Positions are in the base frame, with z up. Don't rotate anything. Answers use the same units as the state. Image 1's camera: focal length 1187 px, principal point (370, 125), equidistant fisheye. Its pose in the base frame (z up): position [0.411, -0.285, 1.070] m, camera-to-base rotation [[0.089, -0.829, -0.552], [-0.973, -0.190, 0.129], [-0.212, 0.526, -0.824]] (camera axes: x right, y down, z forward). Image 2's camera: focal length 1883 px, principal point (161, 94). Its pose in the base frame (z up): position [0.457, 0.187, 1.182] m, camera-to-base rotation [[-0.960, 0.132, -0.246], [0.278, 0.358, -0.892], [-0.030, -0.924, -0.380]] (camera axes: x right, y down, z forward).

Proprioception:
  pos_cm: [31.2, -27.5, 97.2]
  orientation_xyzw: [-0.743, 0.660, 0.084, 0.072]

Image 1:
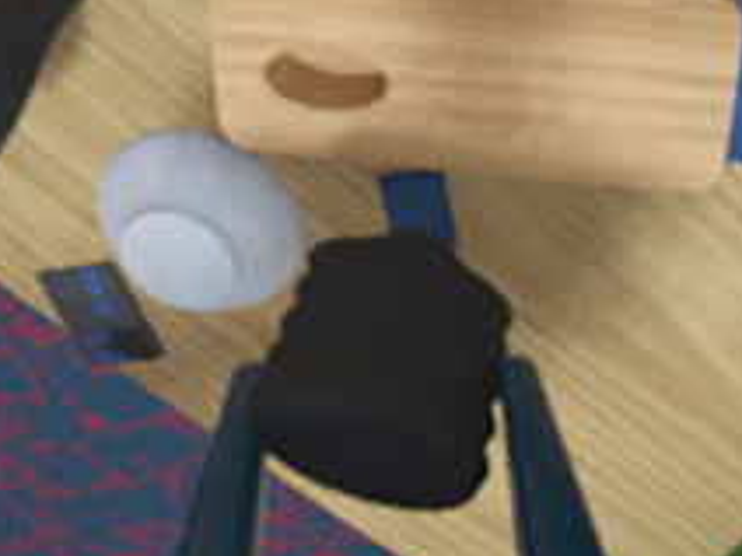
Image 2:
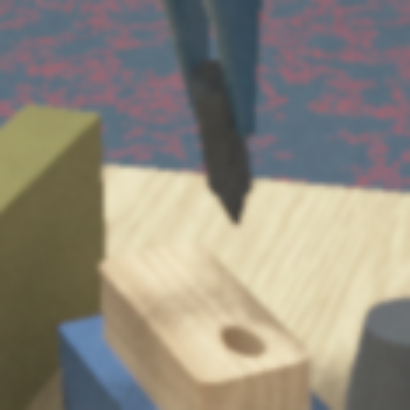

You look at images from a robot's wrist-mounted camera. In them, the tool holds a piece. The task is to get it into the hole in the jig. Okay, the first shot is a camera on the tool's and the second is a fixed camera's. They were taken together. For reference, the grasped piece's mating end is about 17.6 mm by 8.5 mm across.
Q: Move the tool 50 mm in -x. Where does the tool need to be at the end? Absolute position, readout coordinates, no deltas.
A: [26.2, -27.5, 97.2]
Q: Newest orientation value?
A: [-0.743, 0.660, 0.084, 0.072]
